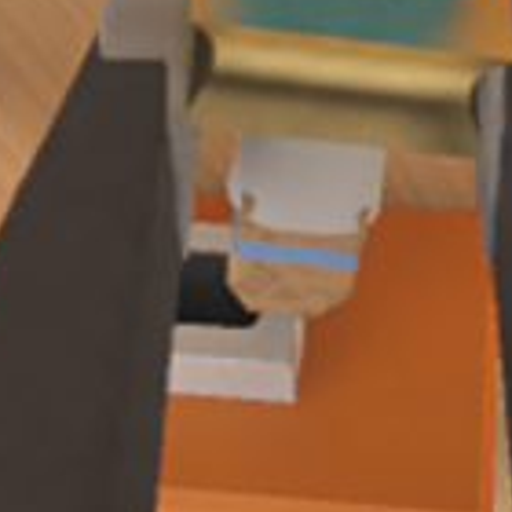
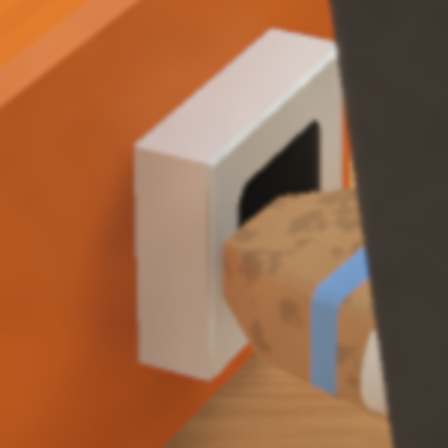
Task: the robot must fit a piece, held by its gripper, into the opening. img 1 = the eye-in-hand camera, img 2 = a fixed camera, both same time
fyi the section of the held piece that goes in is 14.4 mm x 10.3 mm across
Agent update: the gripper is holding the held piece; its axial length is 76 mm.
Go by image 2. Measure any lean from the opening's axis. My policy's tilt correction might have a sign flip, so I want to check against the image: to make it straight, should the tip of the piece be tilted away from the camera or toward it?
The tip should be tilted toward the camera.
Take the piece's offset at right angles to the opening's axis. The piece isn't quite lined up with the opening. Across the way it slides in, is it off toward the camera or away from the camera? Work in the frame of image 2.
toward
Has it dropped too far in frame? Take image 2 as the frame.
Yes
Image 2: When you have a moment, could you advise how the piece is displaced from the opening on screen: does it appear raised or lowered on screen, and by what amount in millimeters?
Lowered, 3.7 mm
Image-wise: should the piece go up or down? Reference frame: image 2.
Up
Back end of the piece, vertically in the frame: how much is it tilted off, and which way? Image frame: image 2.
9°, down
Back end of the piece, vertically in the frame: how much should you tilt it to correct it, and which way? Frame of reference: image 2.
9°, up
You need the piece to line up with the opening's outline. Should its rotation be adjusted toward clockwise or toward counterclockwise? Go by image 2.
It should be adjusted toward clockwise.
